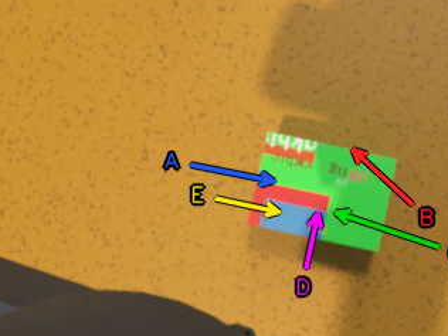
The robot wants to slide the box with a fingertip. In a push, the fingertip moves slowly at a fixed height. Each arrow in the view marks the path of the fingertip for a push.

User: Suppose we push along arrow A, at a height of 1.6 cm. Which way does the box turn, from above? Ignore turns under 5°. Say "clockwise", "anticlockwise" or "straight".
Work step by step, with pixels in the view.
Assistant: The push goes from (191, 164) to (273, 181).
In the view, it goes mostly right.
The center of mass is at (323, 191).
The push's line passes through the center of mass.
Pushing right, through the center of mass, slides it with almost no turn.
Answer: straight
